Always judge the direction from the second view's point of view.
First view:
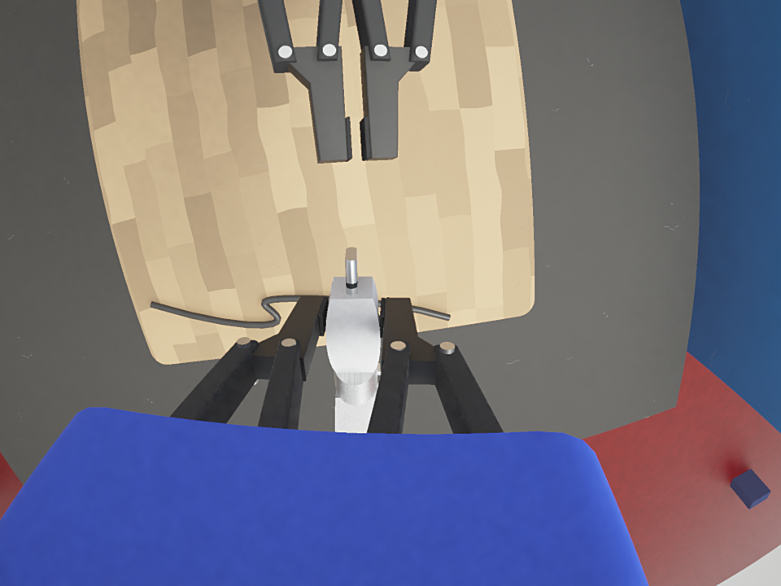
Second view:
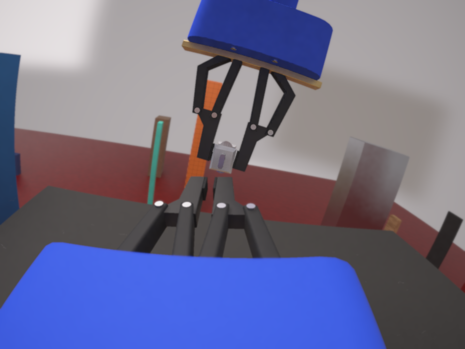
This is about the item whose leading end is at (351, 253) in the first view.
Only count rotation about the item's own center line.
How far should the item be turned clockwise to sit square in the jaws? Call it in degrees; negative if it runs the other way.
4
